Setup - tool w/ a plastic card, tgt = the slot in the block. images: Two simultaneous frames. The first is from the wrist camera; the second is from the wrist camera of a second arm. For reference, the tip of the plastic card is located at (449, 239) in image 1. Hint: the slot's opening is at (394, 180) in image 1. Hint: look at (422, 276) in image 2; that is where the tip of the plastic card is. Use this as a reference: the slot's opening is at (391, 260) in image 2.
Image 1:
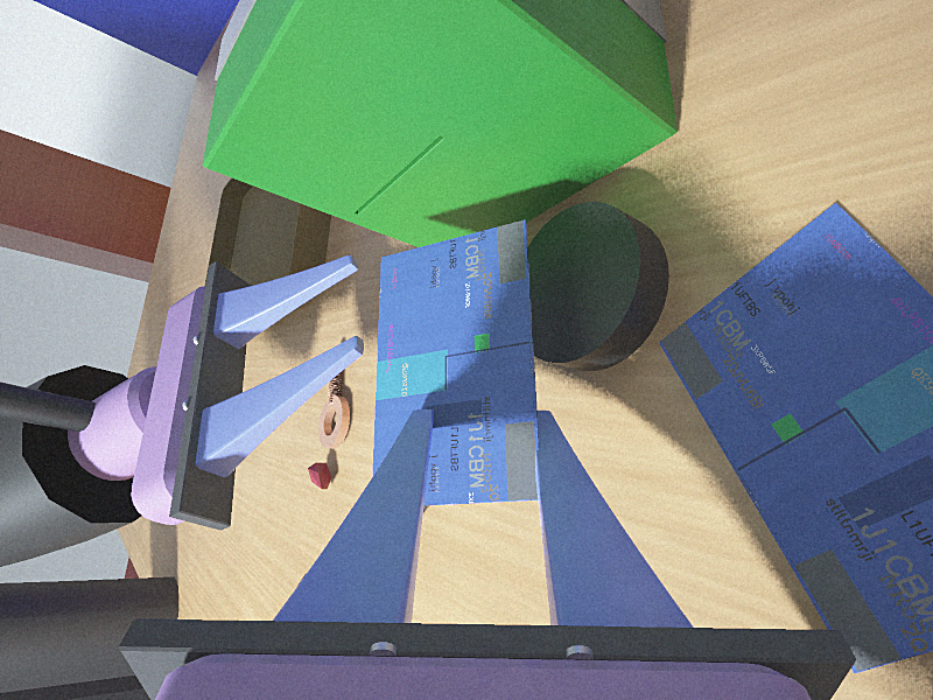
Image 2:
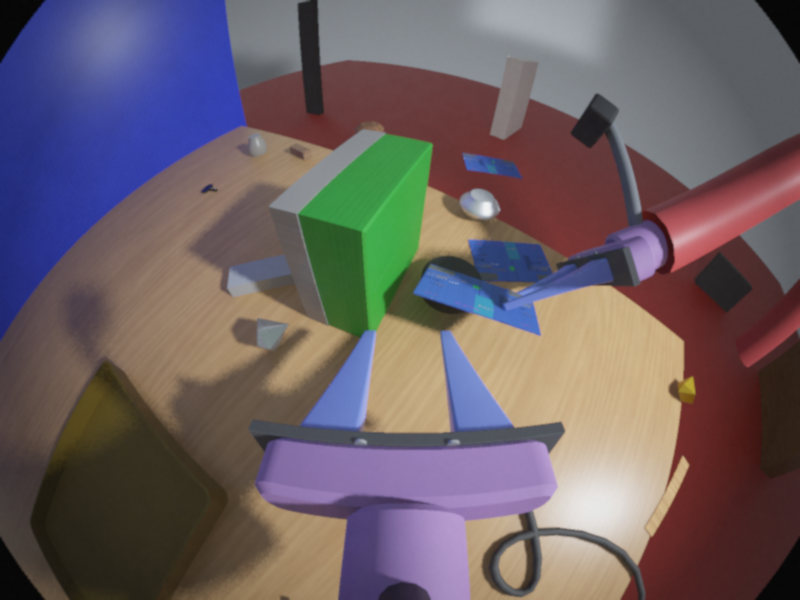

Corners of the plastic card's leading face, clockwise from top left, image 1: (384, 256), (521, 220), (521, 221), (386, 257)
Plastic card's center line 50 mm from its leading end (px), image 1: (450, 382)
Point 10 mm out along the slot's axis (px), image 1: (393, 205)
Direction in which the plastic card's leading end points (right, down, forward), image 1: [-0.02, -0.94, 0.33]
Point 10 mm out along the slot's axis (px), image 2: (405, 264)
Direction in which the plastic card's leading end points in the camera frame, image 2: [-0.94, -0.31, 0.16]
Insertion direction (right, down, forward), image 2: [-0.93, -0.33, 0.17]
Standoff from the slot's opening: 21.1 mm
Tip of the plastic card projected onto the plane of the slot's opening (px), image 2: (395, 267)
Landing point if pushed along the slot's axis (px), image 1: (450, 186)
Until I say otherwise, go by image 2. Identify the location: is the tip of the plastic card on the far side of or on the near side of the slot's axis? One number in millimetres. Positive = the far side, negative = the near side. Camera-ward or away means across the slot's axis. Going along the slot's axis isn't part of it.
+18.8
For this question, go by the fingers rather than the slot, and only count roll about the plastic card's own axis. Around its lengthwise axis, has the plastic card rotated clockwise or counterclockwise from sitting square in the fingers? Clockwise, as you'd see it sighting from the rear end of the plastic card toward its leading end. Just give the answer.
Counterclockwise
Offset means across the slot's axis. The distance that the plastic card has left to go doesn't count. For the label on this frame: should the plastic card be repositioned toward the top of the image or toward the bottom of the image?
Top
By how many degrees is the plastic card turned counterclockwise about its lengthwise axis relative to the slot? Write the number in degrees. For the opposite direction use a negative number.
-26
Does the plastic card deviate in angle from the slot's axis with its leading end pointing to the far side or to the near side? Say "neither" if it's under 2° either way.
neither
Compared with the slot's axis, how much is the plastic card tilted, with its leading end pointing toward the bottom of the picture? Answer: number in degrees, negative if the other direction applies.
+1
